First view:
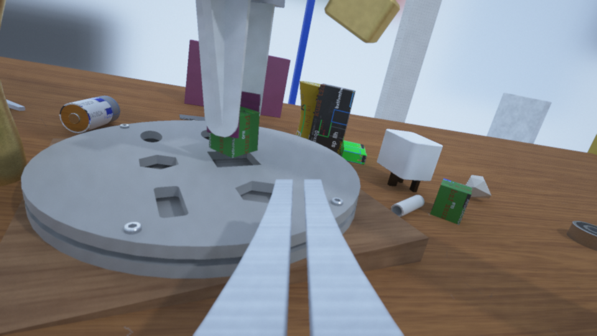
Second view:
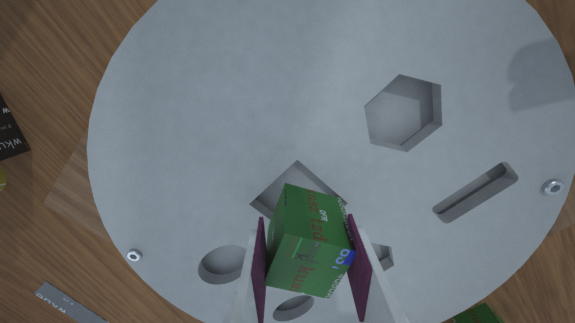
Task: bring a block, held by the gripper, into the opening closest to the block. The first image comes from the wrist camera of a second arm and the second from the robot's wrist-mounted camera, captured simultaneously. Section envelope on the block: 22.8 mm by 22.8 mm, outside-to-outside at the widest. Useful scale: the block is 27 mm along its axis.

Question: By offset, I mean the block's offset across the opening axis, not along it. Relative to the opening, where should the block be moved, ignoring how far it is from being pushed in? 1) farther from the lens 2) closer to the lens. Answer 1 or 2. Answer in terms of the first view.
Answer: 1
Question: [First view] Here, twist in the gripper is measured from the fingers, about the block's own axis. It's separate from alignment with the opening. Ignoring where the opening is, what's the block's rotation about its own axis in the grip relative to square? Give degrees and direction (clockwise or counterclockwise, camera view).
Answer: 20° clockwise
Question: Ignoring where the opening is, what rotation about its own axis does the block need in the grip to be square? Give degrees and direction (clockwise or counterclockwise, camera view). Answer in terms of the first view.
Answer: 20° counterclockwise
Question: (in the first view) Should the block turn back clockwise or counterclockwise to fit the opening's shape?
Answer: clockwise
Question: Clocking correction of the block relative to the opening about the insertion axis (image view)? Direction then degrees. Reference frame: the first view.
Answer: CW 25 deg
